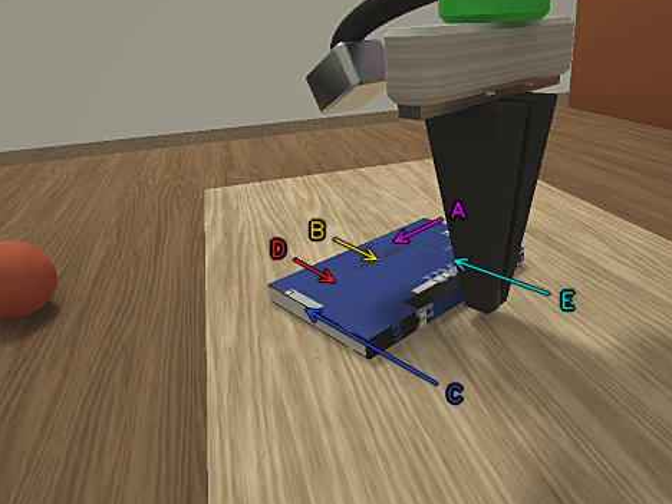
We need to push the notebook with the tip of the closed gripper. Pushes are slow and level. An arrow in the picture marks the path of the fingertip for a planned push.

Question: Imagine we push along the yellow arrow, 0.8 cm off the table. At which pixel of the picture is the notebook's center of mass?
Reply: (402, 273)

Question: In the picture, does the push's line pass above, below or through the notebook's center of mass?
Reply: Through it

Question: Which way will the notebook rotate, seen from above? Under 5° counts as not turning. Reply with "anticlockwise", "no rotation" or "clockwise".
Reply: no rotation
